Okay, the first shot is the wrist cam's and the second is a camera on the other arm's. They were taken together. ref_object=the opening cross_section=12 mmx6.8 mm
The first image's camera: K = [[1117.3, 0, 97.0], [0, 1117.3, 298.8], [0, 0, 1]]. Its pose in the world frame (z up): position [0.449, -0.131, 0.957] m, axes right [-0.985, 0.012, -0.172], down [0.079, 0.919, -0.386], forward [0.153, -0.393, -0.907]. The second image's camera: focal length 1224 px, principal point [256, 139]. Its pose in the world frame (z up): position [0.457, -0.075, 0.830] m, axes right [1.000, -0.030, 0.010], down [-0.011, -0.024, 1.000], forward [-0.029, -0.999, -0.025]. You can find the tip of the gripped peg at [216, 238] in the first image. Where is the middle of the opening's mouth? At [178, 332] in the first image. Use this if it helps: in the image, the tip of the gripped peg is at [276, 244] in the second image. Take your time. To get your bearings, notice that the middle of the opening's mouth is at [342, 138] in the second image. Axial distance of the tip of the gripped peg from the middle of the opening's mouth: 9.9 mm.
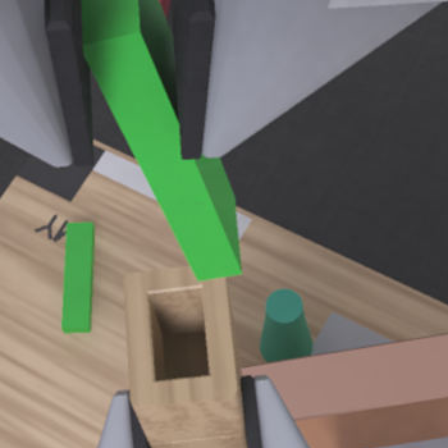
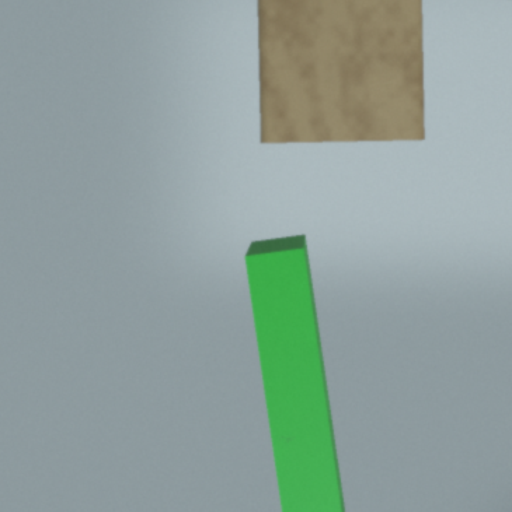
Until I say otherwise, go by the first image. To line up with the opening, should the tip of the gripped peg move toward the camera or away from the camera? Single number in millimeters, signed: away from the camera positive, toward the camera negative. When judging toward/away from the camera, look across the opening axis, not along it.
-6
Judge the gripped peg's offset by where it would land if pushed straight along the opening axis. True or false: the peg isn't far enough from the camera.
False
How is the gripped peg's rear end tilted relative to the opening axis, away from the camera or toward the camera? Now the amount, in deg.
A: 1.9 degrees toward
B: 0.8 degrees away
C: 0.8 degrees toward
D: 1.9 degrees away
D
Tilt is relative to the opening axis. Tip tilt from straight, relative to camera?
1.9° toward the camera.
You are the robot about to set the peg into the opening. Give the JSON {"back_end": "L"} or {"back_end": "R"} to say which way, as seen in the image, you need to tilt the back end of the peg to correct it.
{"back_end": "R"}
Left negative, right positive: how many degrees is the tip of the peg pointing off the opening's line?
6.7°
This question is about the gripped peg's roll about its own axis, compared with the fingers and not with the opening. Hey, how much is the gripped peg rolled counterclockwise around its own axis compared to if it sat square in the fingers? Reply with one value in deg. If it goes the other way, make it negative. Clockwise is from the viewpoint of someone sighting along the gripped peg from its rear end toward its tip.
-0.2
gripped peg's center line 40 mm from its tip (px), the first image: [122, 24]
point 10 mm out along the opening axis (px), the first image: [168, 298]
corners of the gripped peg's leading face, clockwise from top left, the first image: [192, 205], [234, 197], [242, 274], [197, 281]
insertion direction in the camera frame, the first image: [0.18, 0.43, 0.88]
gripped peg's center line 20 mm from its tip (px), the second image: [306, 455]
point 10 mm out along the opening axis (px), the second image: [344, 253]
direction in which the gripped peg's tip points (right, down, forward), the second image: [-0.14, -0.99, -0.03]
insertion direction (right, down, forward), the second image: [-0.02, -1.00, -0.02]
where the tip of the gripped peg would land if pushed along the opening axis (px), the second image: [274, 138]
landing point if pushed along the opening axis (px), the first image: [223, 276]
